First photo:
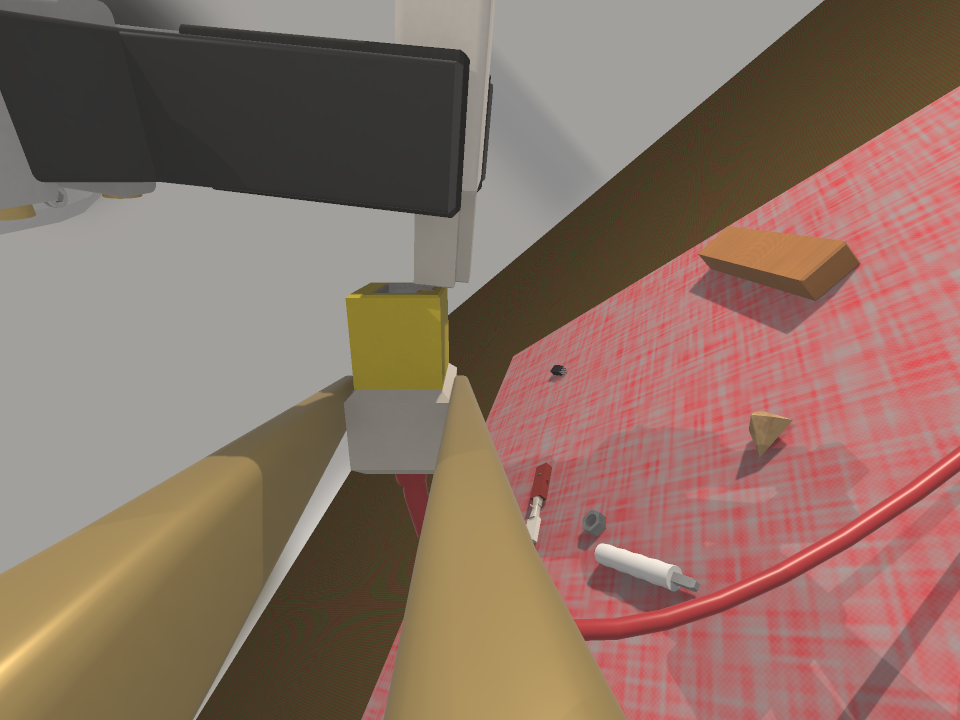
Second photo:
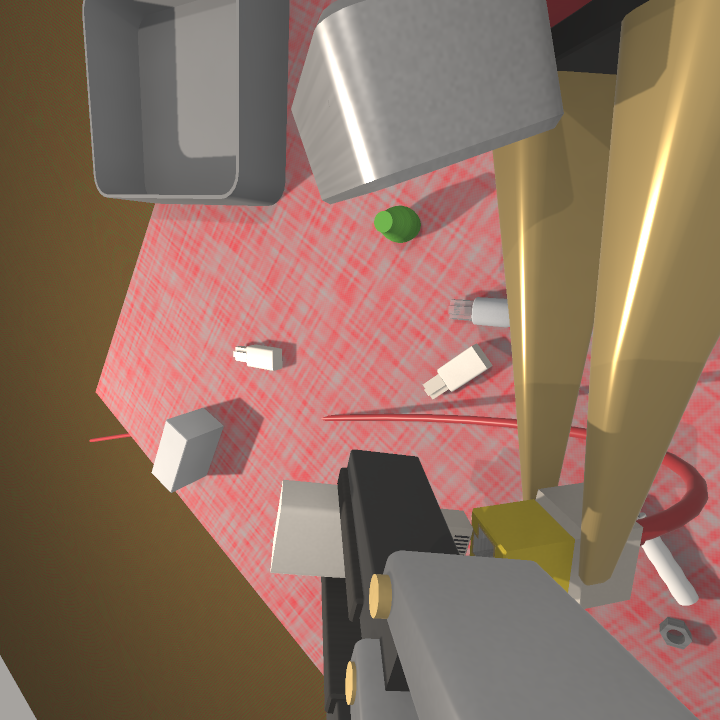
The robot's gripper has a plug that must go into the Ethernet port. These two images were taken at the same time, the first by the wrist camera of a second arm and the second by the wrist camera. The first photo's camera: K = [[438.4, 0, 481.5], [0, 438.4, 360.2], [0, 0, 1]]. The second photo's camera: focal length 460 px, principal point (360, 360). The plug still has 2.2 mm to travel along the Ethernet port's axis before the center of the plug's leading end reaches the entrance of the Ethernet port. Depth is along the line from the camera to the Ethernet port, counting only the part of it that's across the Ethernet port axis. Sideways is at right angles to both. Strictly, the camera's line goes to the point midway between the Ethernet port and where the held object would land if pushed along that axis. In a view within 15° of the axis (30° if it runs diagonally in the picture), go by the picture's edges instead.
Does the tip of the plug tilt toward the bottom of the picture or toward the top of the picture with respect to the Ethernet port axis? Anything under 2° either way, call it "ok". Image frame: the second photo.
Down
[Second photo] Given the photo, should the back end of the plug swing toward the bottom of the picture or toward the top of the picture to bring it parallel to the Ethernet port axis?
Down
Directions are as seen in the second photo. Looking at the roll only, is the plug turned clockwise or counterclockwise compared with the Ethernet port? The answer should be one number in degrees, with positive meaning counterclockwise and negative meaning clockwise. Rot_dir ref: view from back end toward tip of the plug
-2
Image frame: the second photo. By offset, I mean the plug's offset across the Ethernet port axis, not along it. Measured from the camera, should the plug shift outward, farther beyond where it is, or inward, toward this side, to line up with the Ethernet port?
Inward
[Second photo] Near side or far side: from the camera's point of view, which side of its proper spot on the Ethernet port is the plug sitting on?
Far side
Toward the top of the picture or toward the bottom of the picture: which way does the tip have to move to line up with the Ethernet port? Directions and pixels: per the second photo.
Down
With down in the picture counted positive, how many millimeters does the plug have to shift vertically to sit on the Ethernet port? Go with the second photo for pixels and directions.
5 mm
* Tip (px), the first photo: (438, 275)
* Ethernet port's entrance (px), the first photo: (401, 288)
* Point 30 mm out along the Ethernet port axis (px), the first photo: (390, 94)
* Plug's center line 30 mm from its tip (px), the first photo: (446, 70)
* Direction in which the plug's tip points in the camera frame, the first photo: [-0.09, 0.87, 0.49]
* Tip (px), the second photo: (462, 540)
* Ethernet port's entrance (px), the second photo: (484, 559)
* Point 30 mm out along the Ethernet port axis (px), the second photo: (351, 582)
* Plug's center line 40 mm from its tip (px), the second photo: (291, 526)
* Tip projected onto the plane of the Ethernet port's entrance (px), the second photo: (471, 539)
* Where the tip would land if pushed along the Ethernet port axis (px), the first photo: (438, 288)
